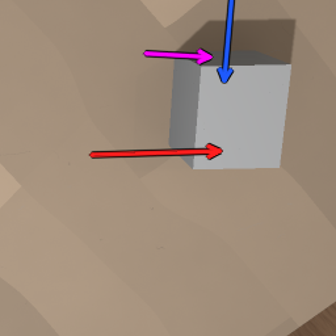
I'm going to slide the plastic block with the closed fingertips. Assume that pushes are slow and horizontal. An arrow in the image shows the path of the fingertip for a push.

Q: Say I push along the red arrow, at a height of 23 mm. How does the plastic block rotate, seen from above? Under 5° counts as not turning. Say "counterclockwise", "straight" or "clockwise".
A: counterclockwise
